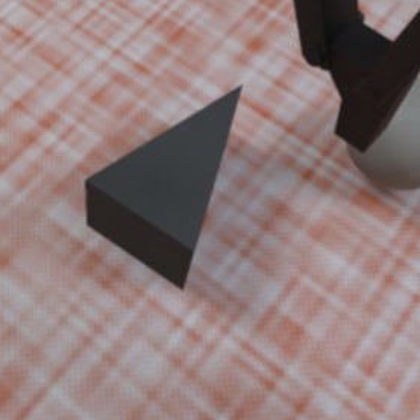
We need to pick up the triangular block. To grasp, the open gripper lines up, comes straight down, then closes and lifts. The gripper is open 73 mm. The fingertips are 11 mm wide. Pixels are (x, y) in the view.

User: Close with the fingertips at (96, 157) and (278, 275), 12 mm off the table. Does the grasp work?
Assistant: Yes.
